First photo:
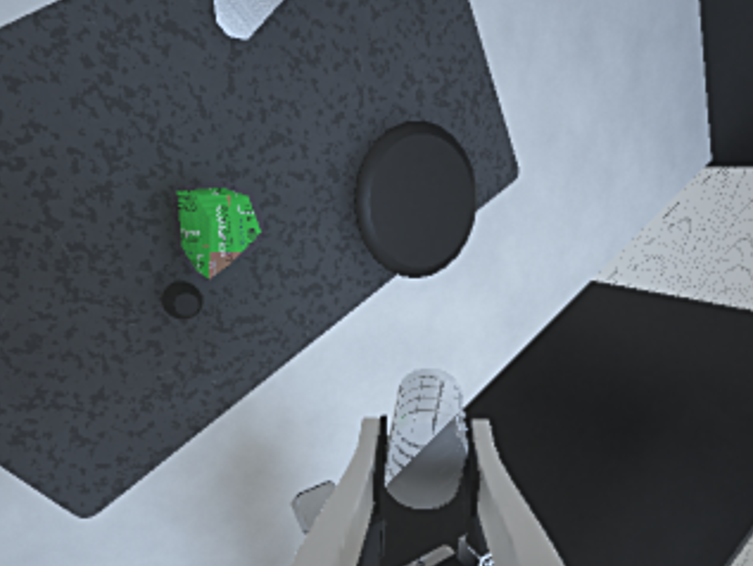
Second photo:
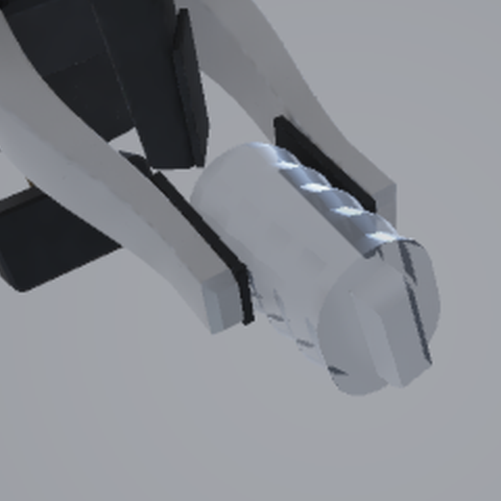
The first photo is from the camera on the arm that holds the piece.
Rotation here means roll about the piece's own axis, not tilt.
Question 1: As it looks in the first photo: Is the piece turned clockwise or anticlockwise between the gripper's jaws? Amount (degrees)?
Clockwise, 8.7°
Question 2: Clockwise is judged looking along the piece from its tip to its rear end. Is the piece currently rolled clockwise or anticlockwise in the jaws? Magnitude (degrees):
Anticlockwise, 8.7°
